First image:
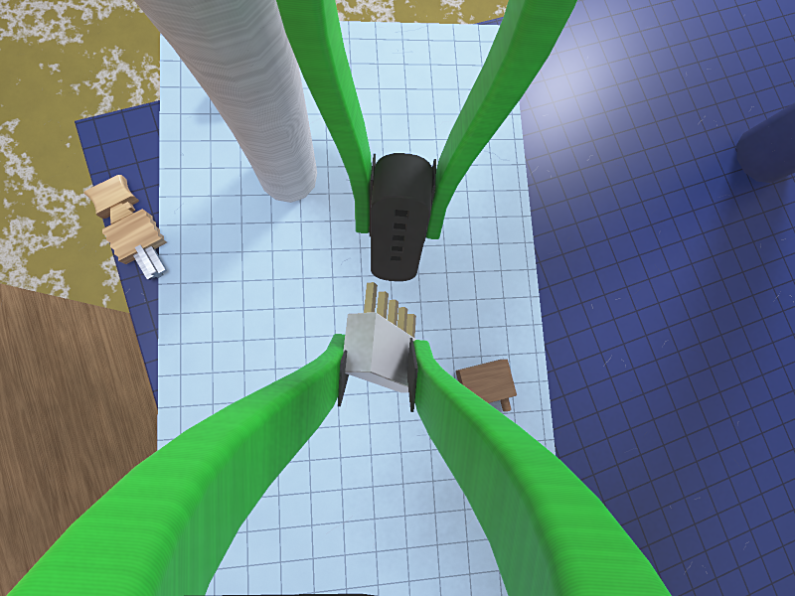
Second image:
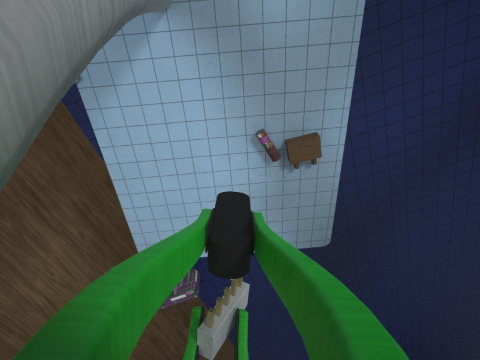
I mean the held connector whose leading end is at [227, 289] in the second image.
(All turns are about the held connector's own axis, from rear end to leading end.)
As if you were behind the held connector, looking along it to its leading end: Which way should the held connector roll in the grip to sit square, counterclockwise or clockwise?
Clockwise
